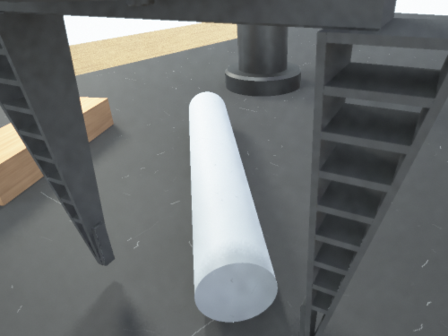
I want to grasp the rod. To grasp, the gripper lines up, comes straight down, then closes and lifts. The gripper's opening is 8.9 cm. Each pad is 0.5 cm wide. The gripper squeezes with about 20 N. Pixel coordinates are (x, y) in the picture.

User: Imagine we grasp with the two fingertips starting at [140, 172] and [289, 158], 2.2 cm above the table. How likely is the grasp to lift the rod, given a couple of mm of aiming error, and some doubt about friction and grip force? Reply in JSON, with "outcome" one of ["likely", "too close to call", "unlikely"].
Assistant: {"outcome": "too close to call"}
